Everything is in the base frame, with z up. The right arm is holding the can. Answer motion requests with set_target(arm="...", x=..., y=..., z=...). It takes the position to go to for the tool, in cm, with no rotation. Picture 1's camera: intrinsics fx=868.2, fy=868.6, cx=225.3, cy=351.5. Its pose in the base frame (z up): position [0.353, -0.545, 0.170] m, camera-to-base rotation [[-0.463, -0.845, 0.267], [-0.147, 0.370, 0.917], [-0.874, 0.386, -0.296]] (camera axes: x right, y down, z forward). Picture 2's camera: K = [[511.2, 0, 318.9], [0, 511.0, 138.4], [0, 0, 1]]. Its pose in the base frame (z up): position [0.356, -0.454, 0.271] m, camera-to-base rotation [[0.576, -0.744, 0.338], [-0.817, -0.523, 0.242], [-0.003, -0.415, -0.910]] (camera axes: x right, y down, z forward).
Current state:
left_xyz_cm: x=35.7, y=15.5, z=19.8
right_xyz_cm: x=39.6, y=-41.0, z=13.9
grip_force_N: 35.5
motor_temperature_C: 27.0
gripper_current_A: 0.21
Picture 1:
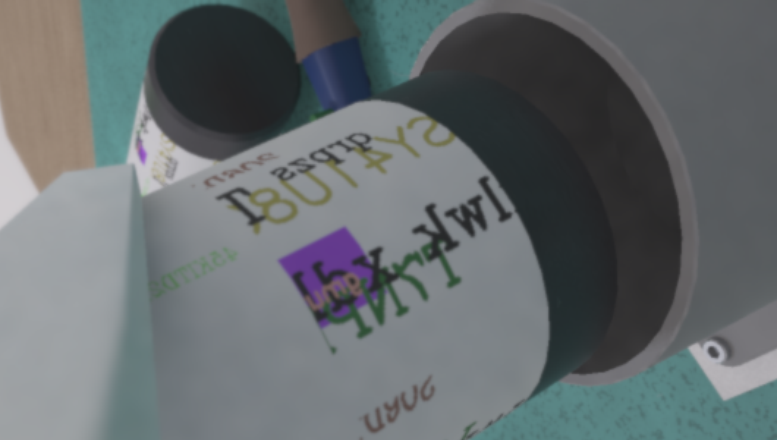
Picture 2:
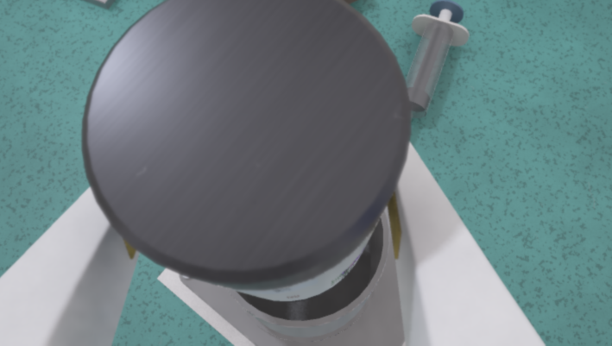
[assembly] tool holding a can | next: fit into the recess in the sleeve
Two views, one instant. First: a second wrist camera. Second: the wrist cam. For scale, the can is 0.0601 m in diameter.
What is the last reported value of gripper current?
0.21 A
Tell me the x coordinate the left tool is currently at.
35.7
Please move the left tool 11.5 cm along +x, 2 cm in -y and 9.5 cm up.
set_target(arm="left", x=47.2, y=13.5, z=29.3)
